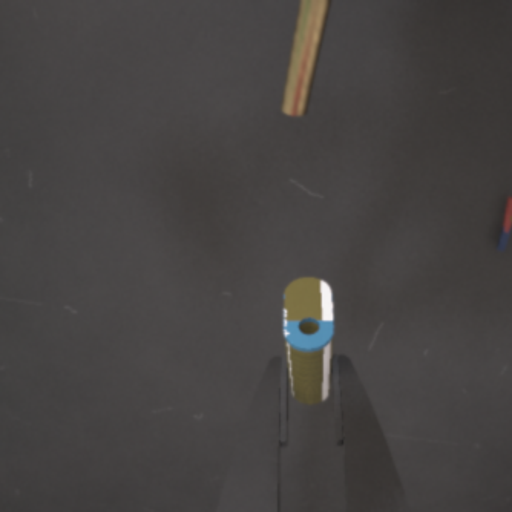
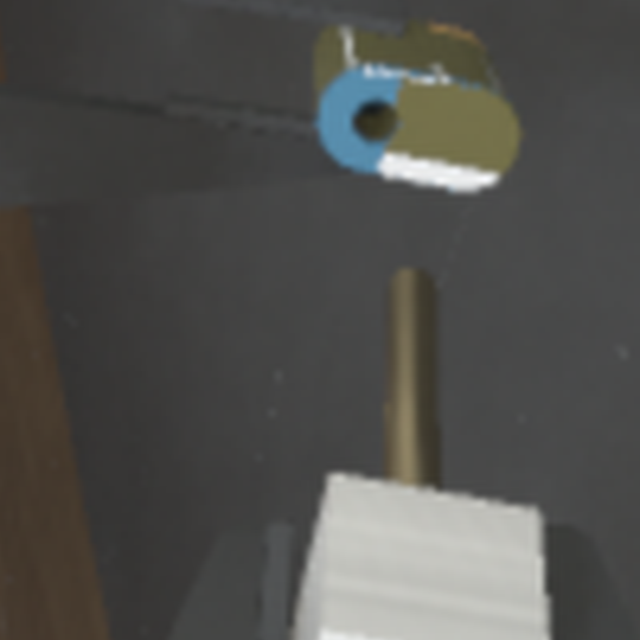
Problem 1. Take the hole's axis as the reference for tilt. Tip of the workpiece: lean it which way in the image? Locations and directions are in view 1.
Right
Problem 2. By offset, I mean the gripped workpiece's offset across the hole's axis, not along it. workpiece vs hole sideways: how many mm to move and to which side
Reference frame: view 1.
2 mm, right
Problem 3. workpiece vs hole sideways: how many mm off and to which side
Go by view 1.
2 mm, left
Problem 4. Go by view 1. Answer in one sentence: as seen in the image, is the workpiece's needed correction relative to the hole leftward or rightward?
Its needed correction is rightward.
